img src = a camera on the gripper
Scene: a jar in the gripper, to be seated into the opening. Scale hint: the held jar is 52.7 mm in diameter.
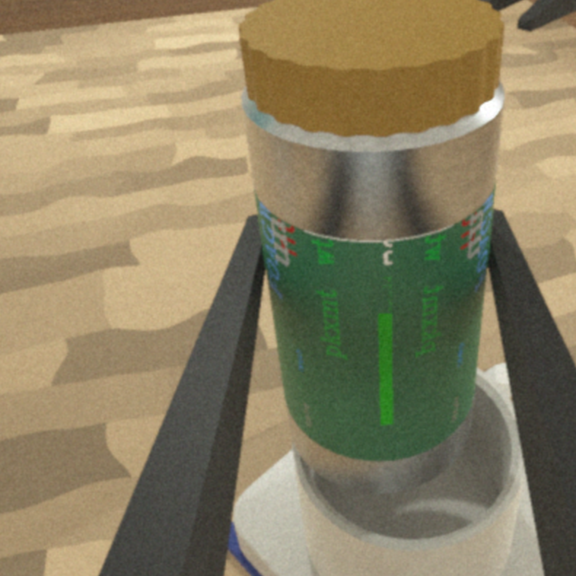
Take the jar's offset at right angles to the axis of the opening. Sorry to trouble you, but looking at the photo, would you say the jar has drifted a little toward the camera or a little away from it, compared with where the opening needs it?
away

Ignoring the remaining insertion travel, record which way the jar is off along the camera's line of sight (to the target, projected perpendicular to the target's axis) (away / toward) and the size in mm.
Away, 6 mm
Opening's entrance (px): x=408, y=433
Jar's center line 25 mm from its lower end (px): x=378, y=352
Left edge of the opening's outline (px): x=306, y=432
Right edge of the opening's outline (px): x=511, y=434
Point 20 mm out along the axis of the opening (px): x=409, y=386
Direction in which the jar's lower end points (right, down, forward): [0.02, 0.83, 0.56]
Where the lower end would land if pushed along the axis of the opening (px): x=379, y=416
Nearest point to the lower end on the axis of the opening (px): x=408, y=429
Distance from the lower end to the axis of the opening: 10 mm
